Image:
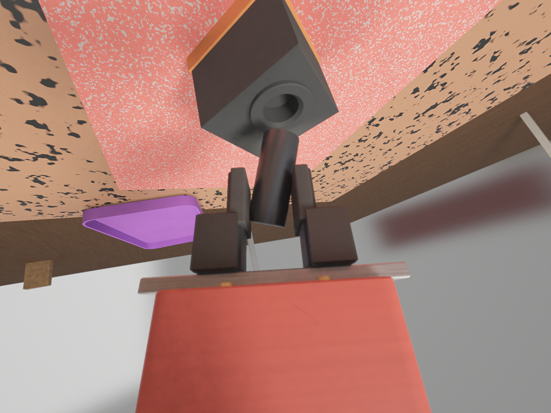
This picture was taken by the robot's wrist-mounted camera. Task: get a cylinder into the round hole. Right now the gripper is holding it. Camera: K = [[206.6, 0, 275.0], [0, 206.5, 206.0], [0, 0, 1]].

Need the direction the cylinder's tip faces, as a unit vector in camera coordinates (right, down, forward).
[0.17, -0.98, 0.13]

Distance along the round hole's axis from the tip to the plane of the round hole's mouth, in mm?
14.9 mm

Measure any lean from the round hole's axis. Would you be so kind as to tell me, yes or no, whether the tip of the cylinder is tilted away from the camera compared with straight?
No

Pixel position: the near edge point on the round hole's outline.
(278, 98)

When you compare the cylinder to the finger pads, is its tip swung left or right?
Right

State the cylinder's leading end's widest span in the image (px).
37 px

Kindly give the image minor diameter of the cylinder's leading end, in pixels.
17 px

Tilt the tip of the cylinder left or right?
Left

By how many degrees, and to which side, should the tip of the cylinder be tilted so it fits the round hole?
25° to the left

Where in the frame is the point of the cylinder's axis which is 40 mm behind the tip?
(268, 210)

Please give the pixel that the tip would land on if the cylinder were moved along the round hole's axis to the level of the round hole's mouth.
(274, 116)

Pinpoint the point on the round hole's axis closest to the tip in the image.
(288, 134)

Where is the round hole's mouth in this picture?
(281, 112)
